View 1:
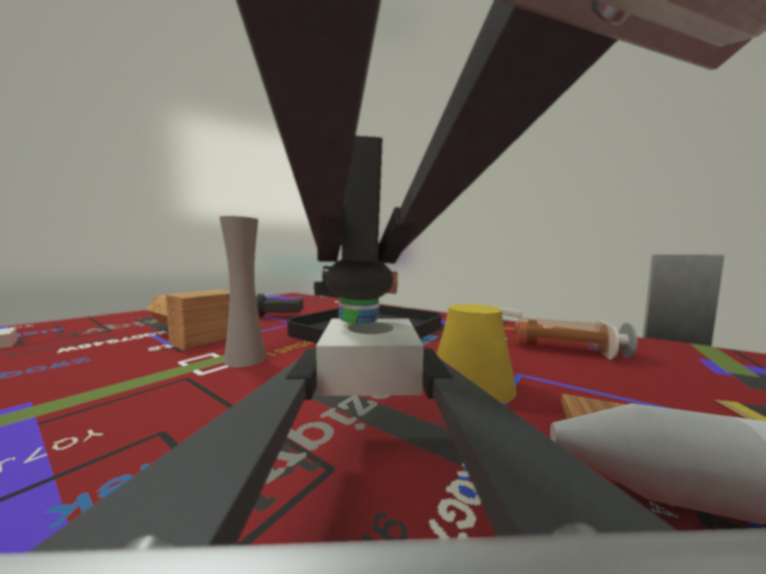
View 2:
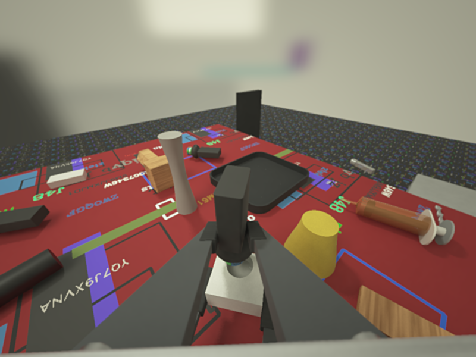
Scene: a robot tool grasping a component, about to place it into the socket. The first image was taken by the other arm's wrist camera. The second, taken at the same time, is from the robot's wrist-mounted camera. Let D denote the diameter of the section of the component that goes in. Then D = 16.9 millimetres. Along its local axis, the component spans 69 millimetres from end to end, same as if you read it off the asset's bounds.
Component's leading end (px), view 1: [358, 318]
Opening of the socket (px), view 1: [370, 327]
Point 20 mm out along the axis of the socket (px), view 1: [370, 279]
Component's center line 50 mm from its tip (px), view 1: [362, 198]
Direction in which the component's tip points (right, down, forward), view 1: [-0.04, 0.99, 0.15]
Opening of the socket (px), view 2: [239, 264]
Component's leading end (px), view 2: [234, 255]
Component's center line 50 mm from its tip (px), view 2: [233, 206]
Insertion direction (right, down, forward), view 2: [0.01, 0.82, 0.57]
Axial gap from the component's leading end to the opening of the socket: 3 mm
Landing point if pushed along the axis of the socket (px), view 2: [234, 257]
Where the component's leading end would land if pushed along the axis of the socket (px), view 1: [358, 324]

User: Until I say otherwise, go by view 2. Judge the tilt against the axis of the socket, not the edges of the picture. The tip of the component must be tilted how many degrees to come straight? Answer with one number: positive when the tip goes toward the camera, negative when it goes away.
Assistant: +2°

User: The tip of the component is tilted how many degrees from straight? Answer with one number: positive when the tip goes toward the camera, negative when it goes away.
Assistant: -2°

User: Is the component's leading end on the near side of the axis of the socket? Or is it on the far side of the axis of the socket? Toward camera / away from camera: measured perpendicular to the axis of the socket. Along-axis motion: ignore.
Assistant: Far side

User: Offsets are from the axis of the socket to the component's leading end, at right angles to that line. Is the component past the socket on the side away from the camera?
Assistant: Yes

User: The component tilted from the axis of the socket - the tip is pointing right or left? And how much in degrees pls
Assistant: Left, 1°

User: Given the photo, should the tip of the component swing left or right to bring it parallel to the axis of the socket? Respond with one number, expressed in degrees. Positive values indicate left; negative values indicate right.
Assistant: -1

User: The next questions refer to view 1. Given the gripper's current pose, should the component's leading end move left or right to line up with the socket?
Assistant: Right
